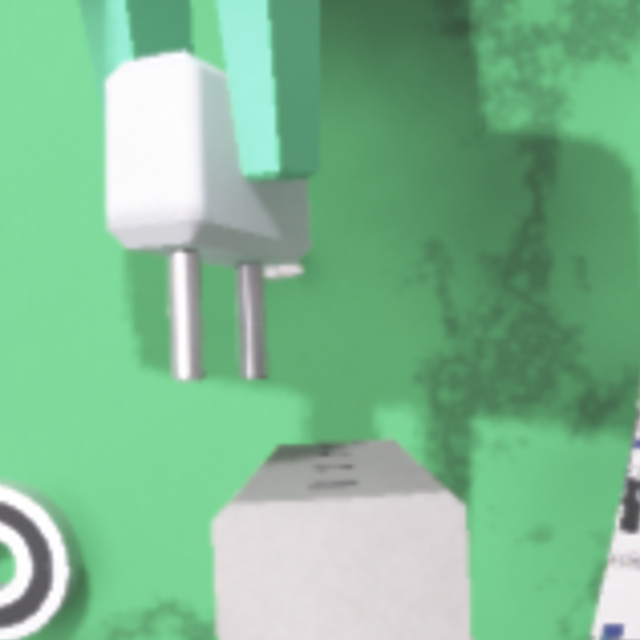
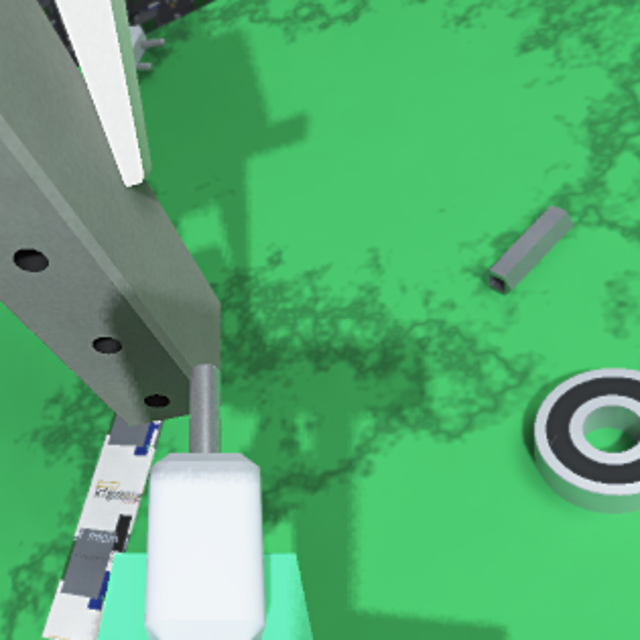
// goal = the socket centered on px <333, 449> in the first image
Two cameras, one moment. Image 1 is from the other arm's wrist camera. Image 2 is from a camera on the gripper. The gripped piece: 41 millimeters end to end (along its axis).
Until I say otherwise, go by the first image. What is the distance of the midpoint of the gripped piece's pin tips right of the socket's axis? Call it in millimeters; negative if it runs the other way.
-14
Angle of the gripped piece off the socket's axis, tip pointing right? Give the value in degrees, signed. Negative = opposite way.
0
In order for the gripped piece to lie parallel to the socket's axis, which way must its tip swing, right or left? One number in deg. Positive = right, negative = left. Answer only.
0
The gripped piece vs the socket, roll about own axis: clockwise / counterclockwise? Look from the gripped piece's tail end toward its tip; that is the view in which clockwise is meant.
clockwise
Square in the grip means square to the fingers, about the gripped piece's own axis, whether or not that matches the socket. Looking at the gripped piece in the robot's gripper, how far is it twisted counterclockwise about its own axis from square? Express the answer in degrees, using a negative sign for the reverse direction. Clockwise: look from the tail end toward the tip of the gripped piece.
0
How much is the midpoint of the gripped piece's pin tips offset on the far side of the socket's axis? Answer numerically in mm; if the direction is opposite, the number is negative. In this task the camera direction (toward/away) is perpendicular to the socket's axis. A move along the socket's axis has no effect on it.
-2
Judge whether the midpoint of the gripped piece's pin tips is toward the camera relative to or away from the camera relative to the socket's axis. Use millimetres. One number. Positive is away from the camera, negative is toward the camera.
-2
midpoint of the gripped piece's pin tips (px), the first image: (223, 380)
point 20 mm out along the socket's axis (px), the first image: (326, 303)
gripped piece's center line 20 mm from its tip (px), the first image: (217, 233)
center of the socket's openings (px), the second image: (133, 375)
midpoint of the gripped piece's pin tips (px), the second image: (205, 403)
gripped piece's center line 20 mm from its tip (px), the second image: (205, 523)
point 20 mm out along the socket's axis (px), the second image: (128, 481)
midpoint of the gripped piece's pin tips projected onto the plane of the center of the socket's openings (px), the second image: (205, 349)
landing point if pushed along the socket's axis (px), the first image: (226, 455)
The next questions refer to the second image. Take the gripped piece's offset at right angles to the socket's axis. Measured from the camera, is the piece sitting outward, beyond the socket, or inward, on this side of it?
Inward
